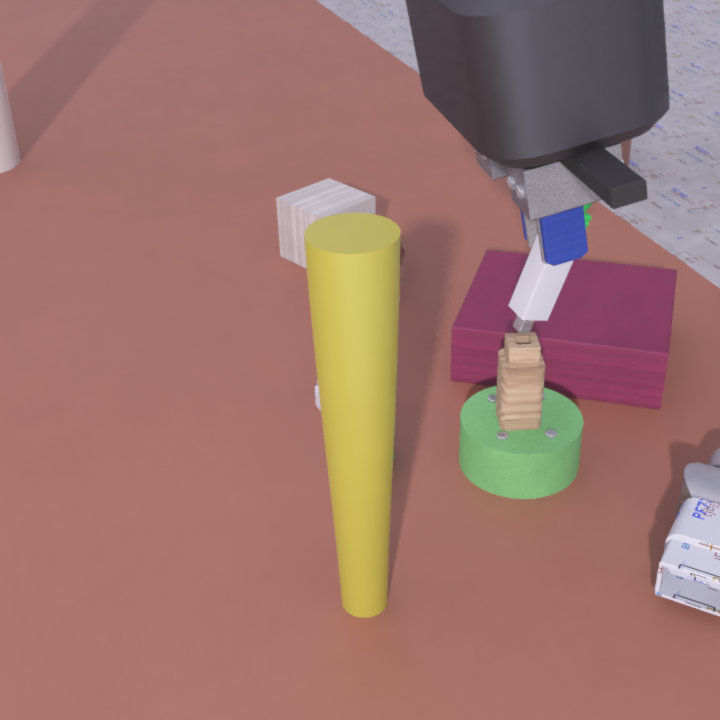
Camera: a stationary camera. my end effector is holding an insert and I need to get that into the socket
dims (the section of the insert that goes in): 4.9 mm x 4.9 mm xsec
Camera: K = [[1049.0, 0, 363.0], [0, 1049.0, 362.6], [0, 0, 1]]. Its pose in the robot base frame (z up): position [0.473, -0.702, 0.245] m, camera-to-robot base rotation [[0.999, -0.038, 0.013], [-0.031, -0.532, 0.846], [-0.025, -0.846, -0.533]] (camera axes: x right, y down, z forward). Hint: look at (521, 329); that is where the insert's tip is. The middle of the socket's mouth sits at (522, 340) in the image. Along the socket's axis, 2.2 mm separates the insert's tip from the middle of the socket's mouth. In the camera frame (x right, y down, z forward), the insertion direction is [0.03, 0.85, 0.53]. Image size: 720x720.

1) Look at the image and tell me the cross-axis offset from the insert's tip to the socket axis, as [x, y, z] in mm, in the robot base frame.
[0.2, -3.8, 0.0]

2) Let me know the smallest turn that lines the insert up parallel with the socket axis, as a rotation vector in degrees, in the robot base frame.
[1, -18, 0]

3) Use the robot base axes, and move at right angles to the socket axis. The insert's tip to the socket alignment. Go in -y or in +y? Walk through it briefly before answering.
Move right ≈ 0.9 mm, along [0.98, -0.19, 0.00]
Move away from the camera ≈ -3.7 mm, along [0.19, 0.98, 0.00]
y: 0.9 × -0.19 + -3.7 × 0.98 = -3.8 mm
=> -y

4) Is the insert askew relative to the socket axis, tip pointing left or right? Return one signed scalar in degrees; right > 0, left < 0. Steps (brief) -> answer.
Tip at (521, 329)
20 mm back along its center line: (541, 280)
If it were straight, that would be at (524, 279)
The difference has a component of 17.4 px right
At about 2.94 px/mm, that's 17.4 / 2.94 = 5.9 mm
Its top leans asin(5.9 / 20) = 17° that way, so its tip points left
=> -17

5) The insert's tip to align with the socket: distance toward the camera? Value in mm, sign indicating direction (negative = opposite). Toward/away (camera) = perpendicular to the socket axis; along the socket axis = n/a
3.7

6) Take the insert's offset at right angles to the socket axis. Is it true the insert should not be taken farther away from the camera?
Yes

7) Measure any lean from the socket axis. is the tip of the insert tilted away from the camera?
no

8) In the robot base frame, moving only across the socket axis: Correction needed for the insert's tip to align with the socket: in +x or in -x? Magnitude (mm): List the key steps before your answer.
Move right ≈ 0.9 mm, along [0.98, -0.19, 0.00]
Move away from the camera ≈ -3.7 mm, along [0.19, 0.98, 0.00]
x: 0.9 × 0.98 + -3.7 × 0.19 = 0.2 mm
=> 0.2 mm +x

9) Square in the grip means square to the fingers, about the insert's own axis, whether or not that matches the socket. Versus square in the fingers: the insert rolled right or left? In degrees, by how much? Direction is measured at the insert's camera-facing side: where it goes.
Unclear from this view: probably between 1 deg left and 32 deg right. I'd look again from closer, or from another side.

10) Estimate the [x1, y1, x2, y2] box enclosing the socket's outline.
[513, 335, 532, 344]

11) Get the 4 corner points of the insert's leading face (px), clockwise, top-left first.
(512, 325), (523, 325), (530, 333), (519, 332)

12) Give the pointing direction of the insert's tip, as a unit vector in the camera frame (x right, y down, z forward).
[-0.28, 0.83, 0.49]

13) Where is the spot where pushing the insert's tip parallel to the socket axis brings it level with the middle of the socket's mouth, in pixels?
(520, 334)

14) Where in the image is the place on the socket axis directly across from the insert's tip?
(523, 334)
